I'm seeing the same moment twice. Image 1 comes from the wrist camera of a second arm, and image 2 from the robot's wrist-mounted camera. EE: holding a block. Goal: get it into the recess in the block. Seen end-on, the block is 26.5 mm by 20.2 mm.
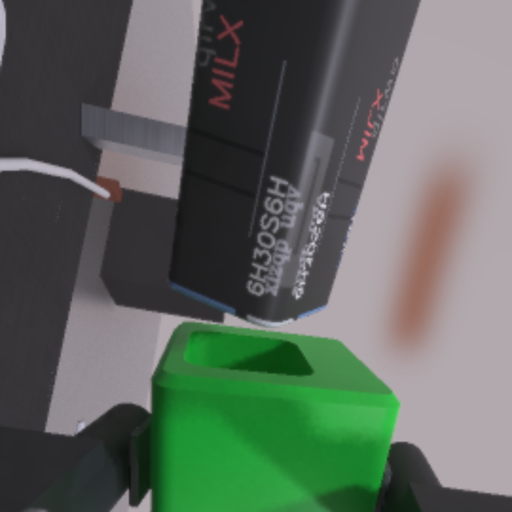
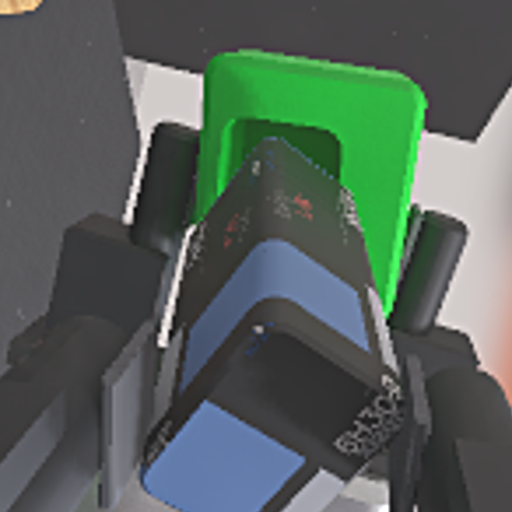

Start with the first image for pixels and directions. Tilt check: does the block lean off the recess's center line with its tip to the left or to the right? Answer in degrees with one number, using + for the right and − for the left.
-7.0
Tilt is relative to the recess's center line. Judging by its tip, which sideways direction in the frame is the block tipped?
Left
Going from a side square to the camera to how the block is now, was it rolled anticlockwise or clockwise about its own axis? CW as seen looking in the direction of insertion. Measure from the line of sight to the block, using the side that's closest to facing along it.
clockwise
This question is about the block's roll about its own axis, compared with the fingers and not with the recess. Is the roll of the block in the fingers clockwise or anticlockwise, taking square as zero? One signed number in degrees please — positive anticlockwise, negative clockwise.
-31.2
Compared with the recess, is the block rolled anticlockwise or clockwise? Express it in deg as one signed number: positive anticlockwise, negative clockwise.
-30.7
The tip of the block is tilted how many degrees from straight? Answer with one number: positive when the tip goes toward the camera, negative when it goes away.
-7.8°
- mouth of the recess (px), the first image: (247, 350)
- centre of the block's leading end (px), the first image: (254, 298)
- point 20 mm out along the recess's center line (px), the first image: (258, 234)
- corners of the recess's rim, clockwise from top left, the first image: (191, 328), (294, 340), (318, 378), (181, 364)
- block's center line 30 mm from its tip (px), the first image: (300, 89)
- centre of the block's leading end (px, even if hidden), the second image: (270, 223)
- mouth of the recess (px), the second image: (276, 201)
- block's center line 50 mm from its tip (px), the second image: (271, 364)
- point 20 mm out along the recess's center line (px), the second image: (265, 223)
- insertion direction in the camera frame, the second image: [0.00, -0.40, 0.92]
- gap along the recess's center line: 10 mm
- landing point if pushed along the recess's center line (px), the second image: (275, 212)
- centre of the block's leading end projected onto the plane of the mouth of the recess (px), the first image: (248, 353)
